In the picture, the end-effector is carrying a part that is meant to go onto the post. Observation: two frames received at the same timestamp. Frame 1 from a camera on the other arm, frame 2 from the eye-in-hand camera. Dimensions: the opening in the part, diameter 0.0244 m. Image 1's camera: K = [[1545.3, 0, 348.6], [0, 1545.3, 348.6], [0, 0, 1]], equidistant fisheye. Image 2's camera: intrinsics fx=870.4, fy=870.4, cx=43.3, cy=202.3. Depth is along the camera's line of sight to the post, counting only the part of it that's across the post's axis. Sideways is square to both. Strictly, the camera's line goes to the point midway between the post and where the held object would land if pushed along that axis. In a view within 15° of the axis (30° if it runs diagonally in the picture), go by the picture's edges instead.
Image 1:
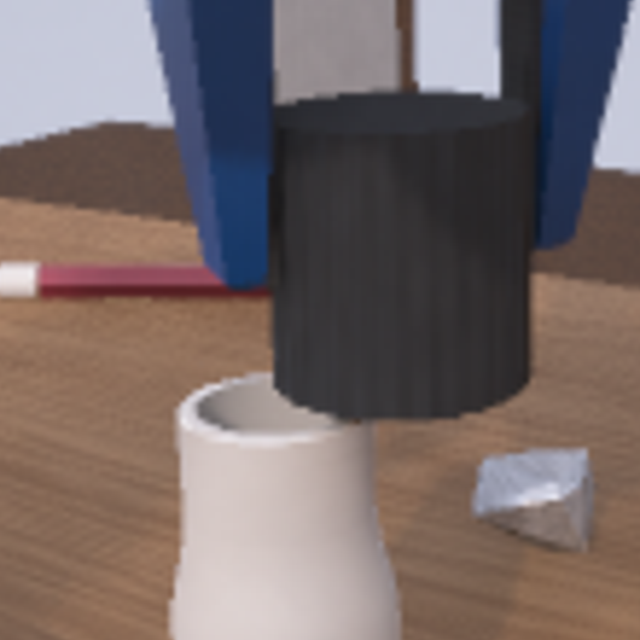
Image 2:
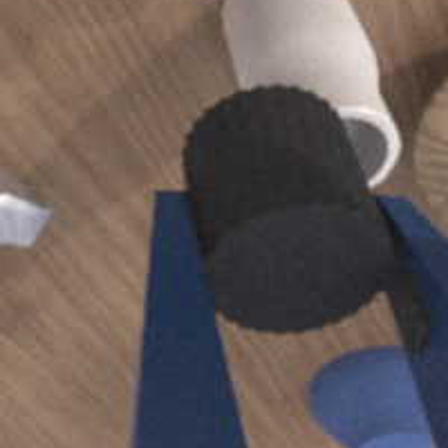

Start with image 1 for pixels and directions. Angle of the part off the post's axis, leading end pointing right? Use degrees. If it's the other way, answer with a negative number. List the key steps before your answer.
Leading end at (402, 377)
30 mm back along its center line: (396, 123)
If it were straight, that would be at (396, 123)
The difference has a component of 0.0 px left
At about 8.93 px/mm, that's 0.0 / 8.93 = 0.0 mm
Its tail end leans asin(0.0 / 30) = 0° that way
Answer: 0

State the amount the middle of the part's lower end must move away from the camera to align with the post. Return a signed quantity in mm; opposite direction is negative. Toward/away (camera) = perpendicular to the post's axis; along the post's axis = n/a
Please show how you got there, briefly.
Image 1: leading end at (402, 377), post at (274, 404)
Image 2: leading end at (262, 151), post at (337, 157)
Let g be the gap along the axis, d the offset away from image 1's camera, and s the offset to the right in image 1
s ≈ 14.9 mm
In image 1 it looks 2.5 mm out along the axis: 0.94 g + 0.34 d - 0.02 s = 2.5
In image 2 it looks -12.1 mm across the axis (right is positive): -0.75 d - 0.66 s = -12.1
Solving: g = 1.9 mm, d = 3.0 mm
Answer: -3.0
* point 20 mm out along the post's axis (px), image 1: (266, 236)
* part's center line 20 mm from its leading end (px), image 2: (283, 224)
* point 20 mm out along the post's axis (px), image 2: (365, 229)
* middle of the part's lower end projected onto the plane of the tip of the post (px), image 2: (261, 145)
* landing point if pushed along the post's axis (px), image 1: (402, 391)

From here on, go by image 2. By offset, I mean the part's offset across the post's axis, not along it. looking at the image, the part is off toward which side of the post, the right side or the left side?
the left side

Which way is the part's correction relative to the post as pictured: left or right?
Right
